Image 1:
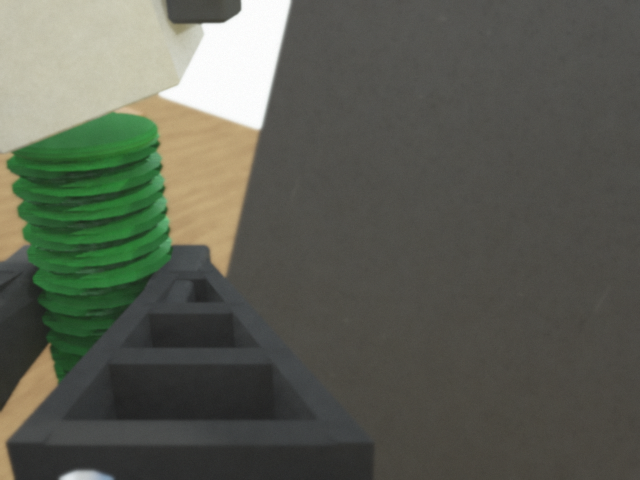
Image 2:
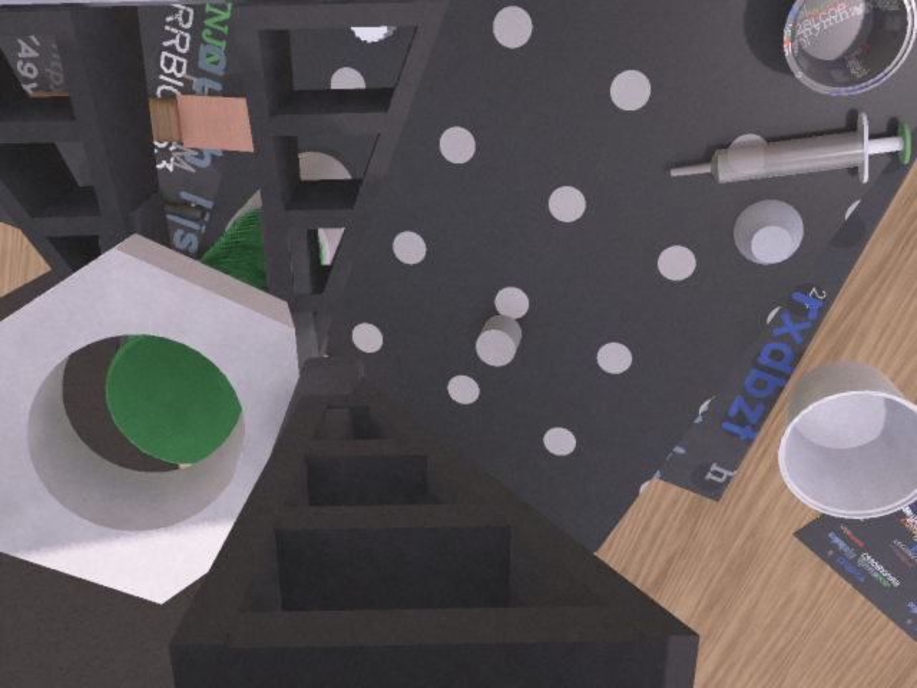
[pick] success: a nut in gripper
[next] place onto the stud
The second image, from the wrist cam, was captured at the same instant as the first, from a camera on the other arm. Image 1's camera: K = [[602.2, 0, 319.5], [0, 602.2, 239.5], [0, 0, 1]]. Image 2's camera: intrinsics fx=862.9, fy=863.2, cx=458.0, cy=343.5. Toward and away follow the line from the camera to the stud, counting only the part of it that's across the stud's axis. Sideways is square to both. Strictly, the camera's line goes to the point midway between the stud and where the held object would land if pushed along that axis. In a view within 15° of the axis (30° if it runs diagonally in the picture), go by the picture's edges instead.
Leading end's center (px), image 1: [68, 88]
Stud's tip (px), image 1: [82, 128]
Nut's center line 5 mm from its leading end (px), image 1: [49, 47]
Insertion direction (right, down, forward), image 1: [0.00, 0.90, 0.43]
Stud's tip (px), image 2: [181, 399]
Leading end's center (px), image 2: [155, 390]
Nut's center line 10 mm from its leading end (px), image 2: [146, 414]
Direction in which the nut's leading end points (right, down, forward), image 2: [-0.24, -0.21, 0.95]
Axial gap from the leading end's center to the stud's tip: 6 mm
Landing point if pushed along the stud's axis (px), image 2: [170, 370]
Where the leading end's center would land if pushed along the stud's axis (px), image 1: [77, 136]

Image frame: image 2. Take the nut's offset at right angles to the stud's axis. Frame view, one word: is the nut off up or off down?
up

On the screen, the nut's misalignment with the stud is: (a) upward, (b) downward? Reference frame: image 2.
(a) upward

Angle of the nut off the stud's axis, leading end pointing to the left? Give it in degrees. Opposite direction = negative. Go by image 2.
12

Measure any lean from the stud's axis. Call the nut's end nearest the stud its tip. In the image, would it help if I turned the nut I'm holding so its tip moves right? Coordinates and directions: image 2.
Yes

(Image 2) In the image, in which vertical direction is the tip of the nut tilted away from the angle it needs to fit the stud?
Down

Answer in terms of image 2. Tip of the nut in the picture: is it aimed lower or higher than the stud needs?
lower
